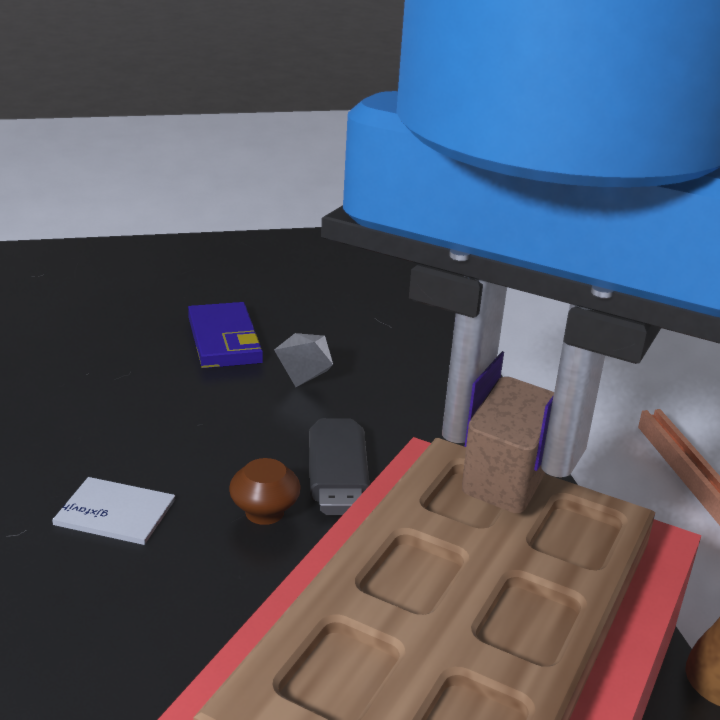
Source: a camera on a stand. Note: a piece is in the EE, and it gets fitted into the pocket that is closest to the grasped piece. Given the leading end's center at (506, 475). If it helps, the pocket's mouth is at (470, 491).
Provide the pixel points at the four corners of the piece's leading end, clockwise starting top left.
(494, 439), (551, 460), (520, 515), (460, 491)

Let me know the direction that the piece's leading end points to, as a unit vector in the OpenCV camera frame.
[-0.01, 0.77, 0.64]

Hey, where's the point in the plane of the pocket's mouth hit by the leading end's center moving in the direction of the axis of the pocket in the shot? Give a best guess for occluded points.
(503, 495)

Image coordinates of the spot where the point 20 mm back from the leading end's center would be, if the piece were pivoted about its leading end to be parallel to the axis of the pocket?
(516, 412)

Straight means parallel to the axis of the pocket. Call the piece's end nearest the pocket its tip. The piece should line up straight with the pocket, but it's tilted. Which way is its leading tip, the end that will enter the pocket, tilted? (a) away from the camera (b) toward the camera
a

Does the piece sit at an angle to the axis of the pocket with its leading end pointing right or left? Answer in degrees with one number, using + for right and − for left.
0

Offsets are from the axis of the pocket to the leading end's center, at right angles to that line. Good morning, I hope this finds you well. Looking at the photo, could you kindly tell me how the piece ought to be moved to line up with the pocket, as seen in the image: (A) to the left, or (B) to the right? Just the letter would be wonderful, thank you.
A

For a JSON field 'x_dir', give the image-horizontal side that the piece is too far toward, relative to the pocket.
right

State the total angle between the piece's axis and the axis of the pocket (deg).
10 degrees
